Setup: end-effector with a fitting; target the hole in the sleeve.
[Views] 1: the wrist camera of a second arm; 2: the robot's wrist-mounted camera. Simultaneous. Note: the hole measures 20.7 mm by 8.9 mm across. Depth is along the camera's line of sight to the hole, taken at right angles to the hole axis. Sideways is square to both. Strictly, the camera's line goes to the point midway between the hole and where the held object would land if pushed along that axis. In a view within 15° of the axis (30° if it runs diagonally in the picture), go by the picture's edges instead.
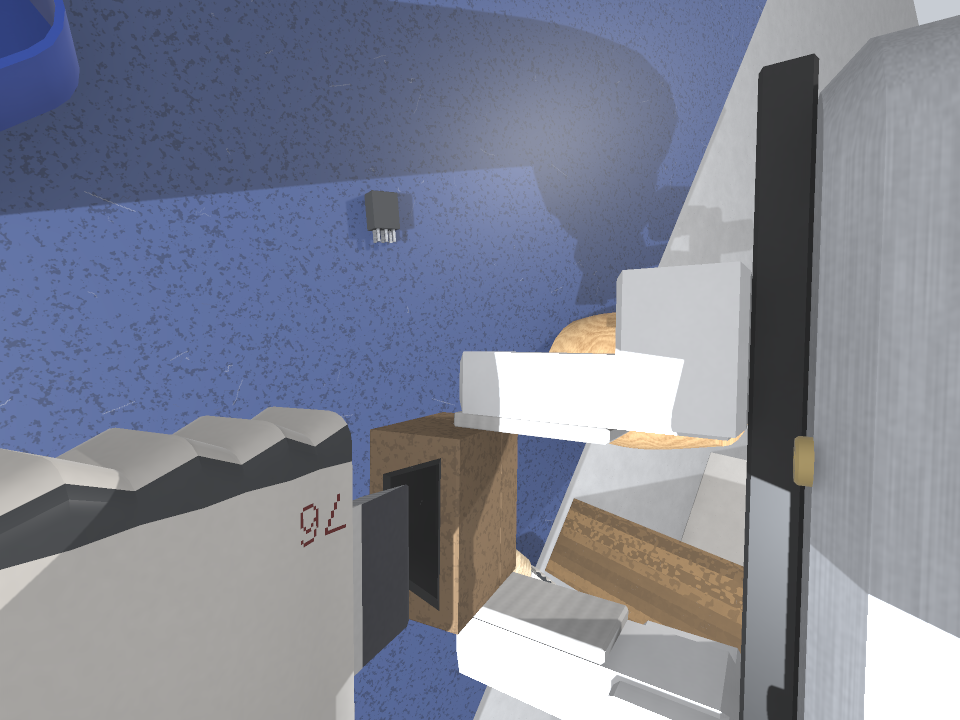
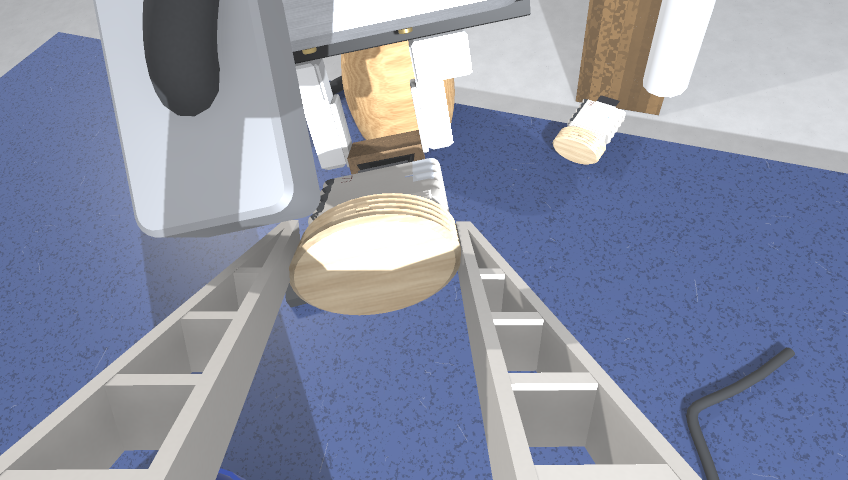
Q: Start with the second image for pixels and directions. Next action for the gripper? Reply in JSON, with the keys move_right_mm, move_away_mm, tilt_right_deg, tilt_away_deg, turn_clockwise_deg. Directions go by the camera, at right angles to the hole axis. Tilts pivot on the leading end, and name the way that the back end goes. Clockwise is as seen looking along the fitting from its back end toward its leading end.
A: {"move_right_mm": 1.0, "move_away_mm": 1.5, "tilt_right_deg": 0, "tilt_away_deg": 0, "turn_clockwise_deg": 1}
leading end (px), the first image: [386, 548]
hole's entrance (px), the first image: [410, 528]
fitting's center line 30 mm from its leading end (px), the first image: [151, 694]
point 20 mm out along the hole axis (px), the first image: [311, 588]
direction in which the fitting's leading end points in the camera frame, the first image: [0.44, -0.02, 0.90]
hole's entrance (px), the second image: [388, 171]
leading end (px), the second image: [385, 174]
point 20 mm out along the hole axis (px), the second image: [386, 189]
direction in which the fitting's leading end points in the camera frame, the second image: [-0.03, -0.43, 0.90]
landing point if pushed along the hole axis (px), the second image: [386, 167]
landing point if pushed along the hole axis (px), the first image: [420, 527]

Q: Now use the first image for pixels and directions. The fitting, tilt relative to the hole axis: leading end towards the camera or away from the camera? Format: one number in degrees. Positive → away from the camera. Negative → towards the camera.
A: 0
